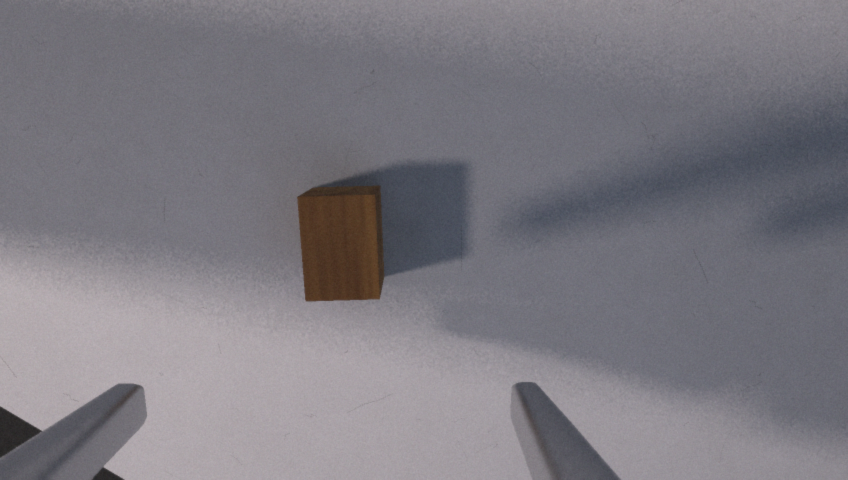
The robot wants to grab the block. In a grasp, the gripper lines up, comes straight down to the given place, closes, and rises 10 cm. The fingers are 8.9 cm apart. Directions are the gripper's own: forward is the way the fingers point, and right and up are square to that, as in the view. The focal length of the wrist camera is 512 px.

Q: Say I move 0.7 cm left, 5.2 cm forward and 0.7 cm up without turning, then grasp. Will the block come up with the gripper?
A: No

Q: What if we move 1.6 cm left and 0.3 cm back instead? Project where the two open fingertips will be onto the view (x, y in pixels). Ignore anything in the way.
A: (71, 410) and (448, 409)

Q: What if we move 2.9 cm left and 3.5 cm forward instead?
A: (108, 342) and (396, 342)

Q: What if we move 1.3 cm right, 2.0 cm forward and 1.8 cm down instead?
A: (233, 420) and (539, 419)

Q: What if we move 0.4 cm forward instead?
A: (152, 394) and (508, 393)

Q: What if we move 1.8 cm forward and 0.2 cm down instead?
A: (178, 373) and (497, 372)

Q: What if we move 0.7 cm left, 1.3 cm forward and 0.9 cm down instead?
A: (148, 408) and (476, 407)

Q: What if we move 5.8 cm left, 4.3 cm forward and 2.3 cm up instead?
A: (20, 263) and (305, 263)
